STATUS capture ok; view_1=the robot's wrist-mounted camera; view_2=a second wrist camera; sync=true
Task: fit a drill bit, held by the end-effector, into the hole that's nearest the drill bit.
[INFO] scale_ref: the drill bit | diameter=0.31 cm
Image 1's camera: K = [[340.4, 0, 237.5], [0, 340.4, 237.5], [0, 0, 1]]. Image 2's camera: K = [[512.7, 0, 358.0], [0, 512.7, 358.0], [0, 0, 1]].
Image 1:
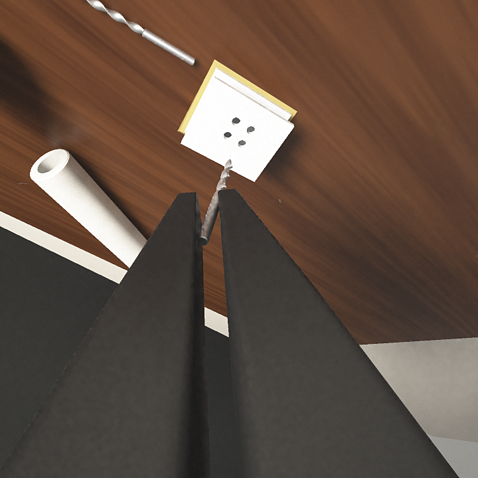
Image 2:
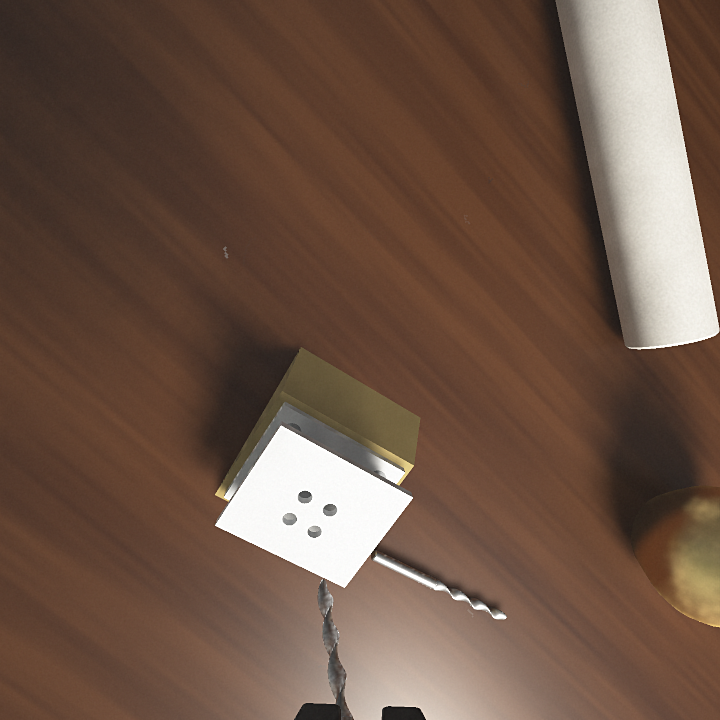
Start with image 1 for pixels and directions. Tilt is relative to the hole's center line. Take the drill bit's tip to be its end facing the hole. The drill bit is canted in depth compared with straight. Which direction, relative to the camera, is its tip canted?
Away from the camera
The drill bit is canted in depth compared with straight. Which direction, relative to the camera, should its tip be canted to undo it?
Toward the camera
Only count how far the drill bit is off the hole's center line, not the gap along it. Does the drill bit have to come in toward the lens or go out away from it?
out
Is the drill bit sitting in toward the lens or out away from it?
in
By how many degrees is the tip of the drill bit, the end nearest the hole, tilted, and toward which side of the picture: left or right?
7° to the right
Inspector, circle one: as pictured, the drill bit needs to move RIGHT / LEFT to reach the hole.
Left
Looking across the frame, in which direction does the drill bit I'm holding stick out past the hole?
To the right.
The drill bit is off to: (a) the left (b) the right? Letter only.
b
